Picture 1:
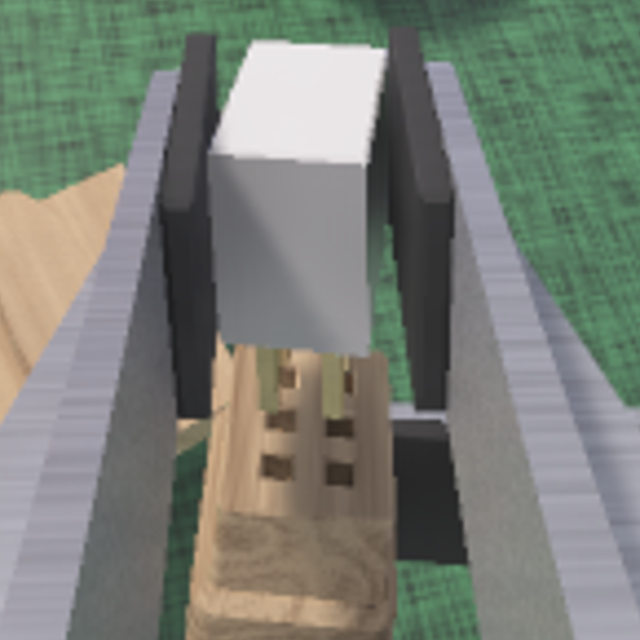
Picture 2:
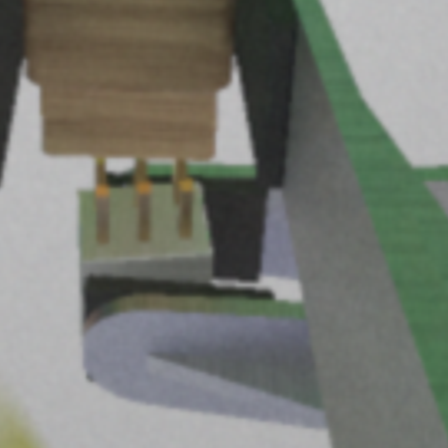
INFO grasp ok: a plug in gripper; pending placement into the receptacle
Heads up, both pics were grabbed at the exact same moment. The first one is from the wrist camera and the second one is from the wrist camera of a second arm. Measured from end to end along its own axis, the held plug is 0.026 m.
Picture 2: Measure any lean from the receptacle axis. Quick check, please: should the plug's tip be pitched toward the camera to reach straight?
No

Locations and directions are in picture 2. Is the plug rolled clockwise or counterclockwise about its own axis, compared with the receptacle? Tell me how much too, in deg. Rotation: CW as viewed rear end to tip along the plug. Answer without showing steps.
7 deg clockwise
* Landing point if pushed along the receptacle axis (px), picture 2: x=143, y=116
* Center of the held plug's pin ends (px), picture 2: x=142, y=171
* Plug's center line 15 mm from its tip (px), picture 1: x=307, y=212
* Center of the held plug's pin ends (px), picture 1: x=311, y=361
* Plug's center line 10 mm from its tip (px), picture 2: x=142, y=228
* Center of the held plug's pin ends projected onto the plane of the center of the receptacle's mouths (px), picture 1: x=301, y=433
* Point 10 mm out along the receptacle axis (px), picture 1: x=322, y=331
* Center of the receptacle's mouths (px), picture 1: x=309, y=420

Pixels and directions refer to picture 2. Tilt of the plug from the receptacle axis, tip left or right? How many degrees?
0 deg

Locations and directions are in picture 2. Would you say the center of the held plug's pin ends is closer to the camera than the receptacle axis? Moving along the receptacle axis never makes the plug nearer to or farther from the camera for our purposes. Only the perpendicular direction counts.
No
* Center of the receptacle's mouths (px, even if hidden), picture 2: x=130, y=119
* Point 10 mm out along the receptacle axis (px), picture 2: x=130, y=188

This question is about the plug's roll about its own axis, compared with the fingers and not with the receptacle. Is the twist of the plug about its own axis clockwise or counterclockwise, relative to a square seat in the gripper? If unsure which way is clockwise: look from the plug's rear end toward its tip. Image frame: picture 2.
Clockwise
